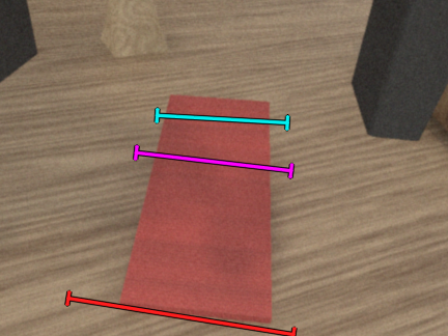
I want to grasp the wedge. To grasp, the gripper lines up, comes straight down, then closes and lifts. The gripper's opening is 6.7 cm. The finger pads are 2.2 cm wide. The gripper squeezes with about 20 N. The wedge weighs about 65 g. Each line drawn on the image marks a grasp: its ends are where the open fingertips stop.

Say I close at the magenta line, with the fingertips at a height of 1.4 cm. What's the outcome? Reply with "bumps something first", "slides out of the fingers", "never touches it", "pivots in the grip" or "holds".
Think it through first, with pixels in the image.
Open fingertips: (136, 152) and (291, 170)
Way in: clear.
The fingers overlap it by 0.5 cm from their tips.
Width at the pads: 4.9 cm
Once gripped, the pads press on it head-on.
Weight: about 65 g
Center of mass: (211, 171), 0.0 cm horizontally from the middle of where it's gripped
The pads can hold that.
Answer: holds
